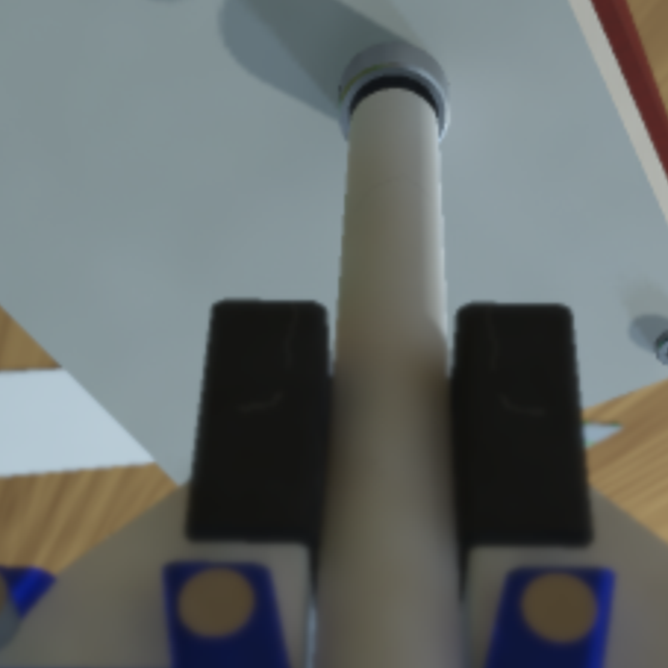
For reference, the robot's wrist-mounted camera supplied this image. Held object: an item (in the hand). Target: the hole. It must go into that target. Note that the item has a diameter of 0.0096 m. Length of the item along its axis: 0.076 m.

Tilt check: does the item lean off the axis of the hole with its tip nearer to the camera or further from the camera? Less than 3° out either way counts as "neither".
neither

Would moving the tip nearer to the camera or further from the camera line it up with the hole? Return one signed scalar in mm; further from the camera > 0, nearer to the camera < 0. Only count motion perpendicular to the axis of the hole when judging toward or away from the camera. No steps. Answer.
1

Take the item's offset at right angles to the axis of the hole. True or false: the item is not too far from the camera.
True
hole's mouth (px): [393, 116]
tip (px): [393, 130]
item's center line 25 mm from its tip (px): [392, 260]
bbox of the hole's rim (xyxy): [348, 74, 438, 156]
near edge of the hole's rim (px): [393, 74]
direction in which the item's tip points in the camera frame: [0.01, -0.69, 0.72]
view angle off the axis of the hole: 29°
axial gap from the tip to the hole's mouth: 4 mm
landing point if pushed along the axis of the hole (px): [394, 110]
